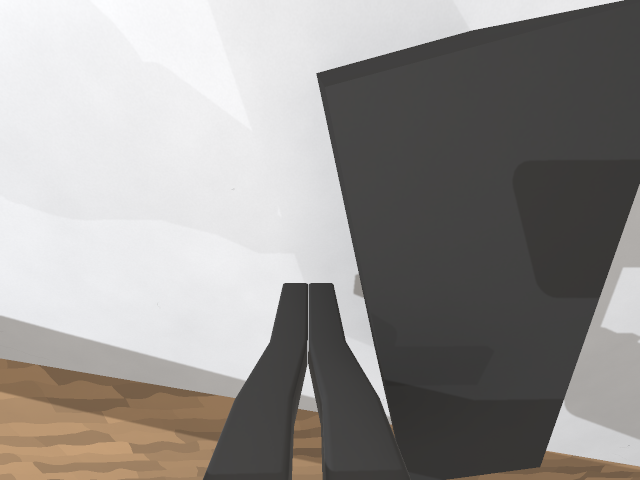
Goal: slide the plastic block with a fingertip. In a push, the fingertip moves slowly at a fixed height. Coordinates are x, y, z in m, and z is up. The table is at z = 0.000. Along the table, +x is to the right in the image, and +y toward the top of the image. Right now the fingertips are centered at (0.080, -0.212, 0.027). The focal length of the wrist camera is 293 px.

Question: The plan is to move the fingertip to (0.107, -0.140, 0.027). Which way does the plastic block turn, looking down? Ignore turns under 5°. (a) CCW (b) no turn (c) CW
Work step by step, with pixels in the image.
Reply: The push goes from (308, 295) to (397, 102).
In the image, it goes mostly up.
The center of mass is at (434, 282). Projected to the push's height, it's at (428, 270).
The push's line passes left of the center of mass.
Pushing up, left of the center of mass, turns it clockwise.
Answer: c

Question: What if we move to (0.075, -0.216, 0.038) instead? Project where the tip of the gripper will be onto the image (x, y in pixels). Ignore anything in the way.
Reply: (295, 325)

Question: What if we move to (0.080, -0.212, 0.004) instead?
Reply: (308, 262)

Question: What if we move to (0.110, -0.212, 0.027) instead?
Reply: (379, 294)

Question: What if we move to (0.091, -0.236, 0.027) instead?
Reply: (332, 336)

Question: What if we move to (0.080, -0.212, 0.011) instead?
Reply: (308, 272)

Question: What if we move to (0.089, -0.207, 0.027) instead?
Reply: (330, 286)
